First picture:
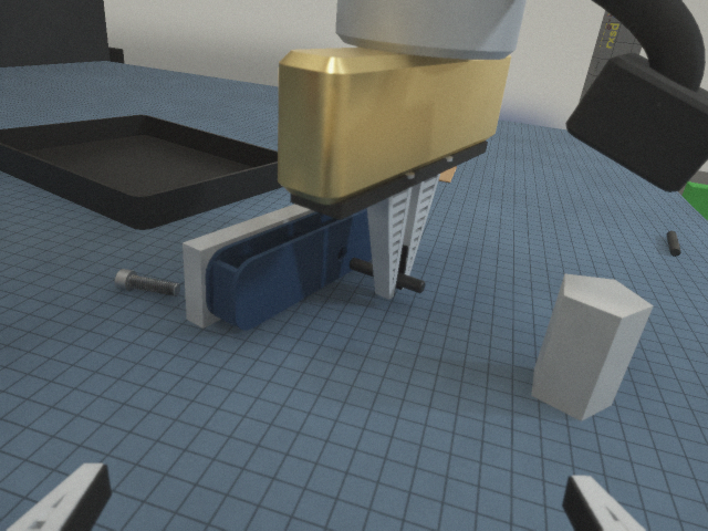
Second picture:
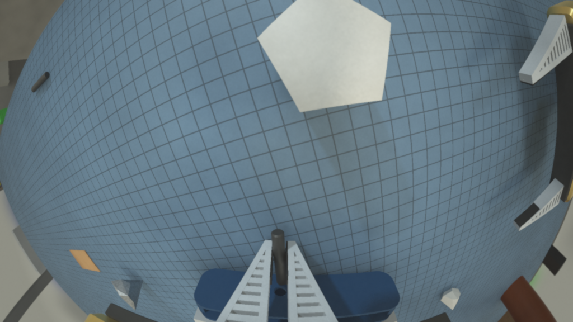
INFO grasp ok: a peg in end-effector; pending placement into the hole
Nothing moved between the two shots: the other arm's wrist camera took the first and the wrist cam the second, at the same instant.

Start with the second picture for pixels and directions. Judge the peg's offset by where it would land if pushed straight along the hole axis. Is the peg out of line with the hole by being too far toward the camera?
No
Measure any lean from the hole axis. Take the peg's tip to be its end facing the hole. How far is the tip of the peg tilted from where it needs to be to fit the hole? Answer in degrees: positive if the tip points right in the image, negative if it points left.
+4°
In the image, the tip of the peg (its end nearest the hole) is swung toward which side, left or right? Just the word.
right
